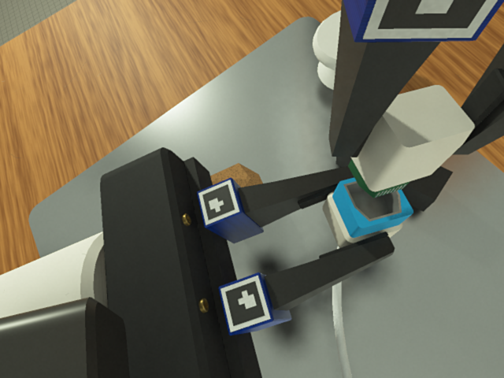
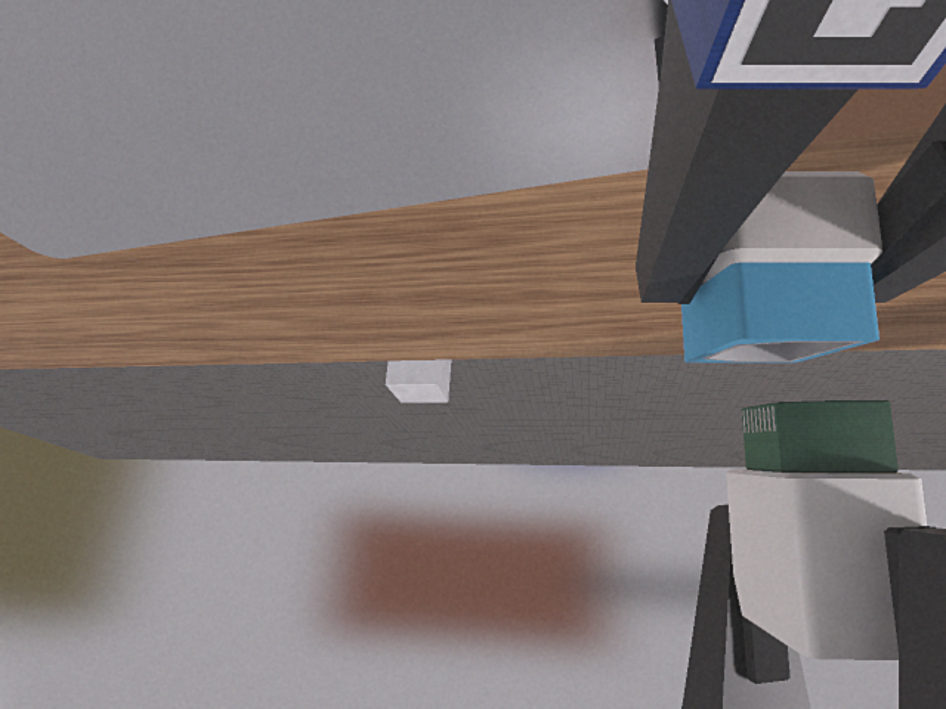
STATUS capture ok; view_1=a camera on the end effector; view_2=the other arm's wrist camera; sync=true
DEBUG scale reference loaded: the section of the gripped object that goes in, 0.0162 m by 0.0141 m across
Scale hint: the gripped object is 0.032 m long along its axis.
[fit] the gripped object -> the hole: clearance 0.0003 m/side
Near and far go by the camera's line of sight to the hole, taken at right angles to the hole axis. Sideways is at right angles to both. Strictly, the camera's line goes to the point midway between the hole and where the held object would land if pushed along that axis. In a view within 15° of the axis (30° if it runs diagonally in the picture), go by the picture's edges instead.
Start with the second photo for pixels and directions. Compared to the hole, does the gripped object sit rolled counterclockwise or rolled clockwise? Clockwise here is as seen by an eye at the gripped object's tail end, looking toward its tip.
counterclockwise
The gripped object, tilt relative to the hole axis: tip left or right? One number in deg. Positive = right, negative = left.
0
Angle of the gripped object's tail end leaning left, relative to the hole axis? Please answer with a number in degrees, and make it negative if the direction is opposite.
0
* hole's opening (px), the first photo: (375, 197)
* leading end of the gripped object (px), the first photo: (377, 176)
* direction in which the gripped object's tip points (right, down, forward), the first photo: [-0.01, 0.46, 0.89]
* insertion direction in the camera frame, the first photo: [-0.01, 0.46, 0.89]
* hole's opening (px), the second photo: (771, 352)
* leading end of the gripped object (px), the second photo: (805, 405)
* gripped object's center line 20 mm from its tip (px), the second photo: (818, 544)
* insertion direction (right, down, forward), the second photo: [0.00, -0.99, 0.16]
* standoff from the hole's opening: 8.1 mm
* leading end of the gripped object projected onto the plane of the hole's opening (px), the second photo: (800, 351)
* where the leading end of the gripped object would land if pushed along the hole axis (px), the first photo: (369, 187)
